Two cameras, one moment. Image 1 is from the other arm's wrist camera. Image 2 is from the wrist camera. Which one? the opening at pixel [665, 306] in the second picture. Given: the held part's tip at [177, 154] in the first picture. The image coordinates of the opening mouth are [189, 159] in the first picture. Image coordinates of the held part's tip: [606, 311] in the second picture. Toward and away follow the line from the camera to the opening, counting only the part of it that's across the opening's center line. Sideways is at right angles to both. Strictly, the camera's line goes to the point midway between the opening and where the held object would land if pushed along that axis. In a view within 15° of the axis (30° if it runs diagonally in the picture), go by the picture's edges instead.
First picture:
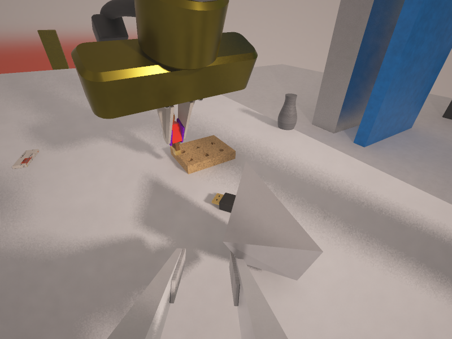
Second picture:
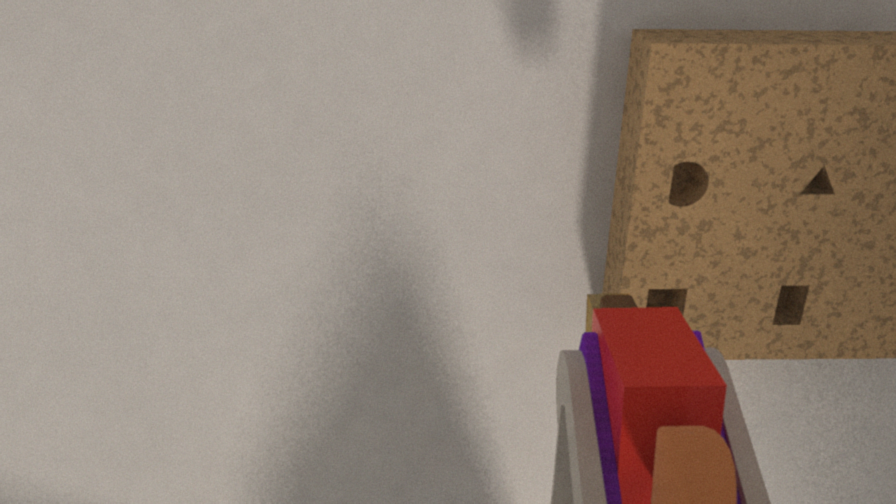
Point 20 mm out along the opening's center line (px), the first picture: [188, 145]
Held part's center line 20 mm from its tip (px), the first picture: [174, 139]
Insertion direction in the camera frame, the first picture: [0.00, 0.83, 0.56]
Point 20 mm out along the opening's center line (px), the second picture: [700, 367]
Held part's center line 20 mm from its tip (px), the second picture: [631, 370]
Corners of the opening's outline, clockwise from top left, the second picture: [648, 288], [687, 288], [682, 322], [643, 322]
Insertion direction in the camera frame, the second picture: [-0.04, -0.44, 0.90]
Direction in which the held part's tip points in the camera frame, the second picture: [0.00, -0.36, 0.93]
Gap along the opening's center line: 10.1 mm
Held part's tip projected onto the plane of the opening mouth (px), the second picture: [594, 283]
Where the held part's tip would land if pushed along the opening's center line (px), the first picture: [178, 160]
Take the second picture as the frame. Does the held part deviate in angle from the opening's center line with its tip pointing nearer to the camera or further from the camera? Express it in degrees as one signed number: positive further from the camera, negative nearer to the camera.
5.4
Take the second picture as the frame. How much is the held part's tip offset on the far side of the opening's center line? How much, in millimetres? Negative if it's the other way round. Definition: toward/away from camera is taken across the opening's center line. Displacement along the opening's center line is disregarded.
-10.9
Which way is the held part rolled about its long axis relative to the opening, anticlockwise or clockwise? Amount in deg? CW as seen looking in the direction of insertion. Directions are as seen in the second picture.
Anticlockwise, 1.8°
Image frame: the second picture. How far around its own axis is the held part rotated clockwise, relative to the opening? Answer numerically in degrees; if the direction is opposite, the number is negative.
-1.8
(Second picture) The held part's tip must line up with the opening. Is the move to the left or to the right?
Right
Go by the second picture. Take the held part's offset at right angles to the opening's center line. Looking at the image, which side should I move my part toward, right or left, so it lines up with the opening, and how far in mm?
Right, 9.8 mm
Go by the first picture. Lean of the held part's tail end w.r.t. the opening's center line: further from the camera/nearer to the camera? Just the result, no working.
Further
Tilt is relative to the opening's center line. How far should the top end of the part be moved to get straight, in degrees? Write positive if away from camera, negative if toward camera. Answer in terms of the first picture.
-3.9°
